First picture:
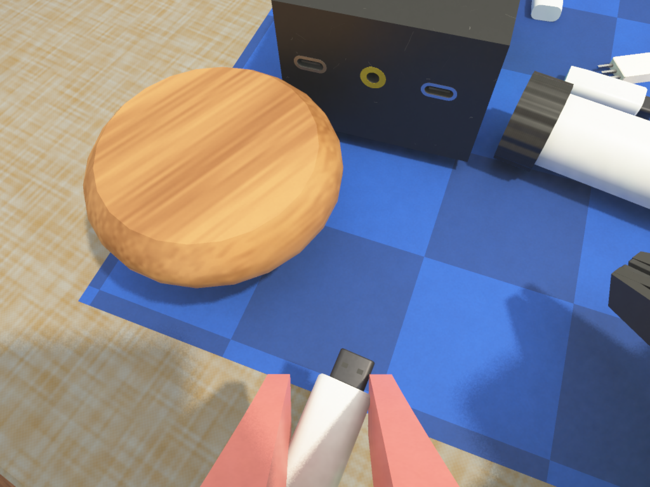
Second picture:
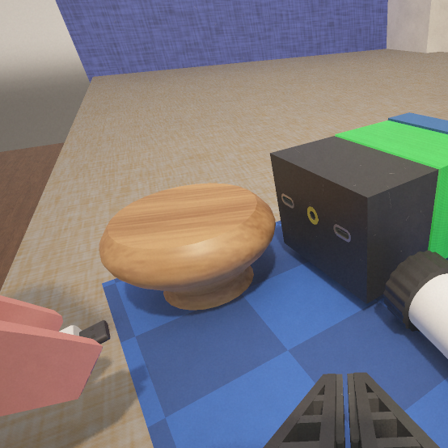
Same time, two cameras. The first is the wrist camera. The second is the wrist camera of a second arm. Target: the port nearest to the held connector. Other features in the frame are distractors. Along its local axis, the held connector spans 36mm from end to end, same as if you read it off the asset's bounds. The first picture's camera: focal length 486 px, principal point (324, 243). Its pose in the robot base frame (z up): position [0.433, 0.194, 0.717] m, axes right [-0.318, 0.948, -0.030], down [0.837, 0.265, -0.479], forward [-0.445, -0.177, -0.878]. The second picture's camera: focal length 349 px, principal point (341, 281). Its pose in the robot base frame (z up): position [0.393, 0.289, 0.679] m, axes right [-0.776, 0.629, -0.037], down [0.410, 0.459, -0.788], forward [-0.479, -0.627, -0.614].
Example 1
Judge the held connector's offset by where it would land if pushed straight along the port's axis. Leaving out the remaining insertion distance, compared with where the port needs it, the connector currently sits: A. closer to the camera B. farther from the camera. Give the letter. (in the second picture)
A
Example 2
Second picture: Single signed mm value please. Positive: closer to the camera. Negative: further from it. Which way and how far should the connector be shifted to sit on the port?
-1.7
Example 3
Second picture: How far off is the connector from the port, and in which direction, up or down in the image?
2.1 mm up
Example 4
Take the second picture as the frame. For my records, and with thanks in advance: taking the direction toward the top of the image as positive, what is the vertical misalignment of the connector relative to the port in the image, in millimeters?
+2.1 mm
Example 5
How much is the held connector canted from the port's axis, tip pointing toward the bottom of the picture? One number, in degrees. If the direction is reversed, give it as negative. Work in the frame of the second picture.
-4.2
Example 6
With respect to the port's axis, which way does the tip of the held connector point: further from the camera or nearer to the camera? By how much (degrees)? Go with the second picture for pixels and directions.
nearer, 9.9 degrees
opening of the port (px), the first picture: (438, 91)
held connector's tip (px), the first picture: (358, 355)
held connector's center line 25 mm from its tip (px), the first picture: (313, 465)
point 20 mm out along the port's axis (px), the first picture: (424, 139)
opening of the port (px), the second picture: (342, 233)
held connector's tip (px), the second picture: (107, 329)
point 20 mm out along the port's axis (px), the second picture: (302, 250)
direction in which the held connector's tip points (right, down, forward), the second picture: [0.82, -0.48, 0.31]
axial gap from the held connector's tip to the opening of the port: 8.83 cm
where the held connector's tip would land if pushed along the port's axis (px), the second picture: (342, 227)
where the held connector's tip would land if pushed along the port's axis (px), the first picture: (440, 85)
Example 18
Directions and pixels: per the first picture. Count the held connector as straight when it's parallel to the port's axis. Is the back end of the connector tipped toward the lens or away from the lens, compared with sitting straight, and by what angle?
Away from the lens, 9.5°
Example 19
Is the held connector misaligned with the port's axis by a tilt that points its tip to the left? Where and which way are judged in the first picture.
no
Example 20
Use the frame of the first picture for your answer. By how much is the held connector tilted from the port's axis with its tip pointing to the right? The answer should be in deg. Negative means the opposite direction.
+5.1
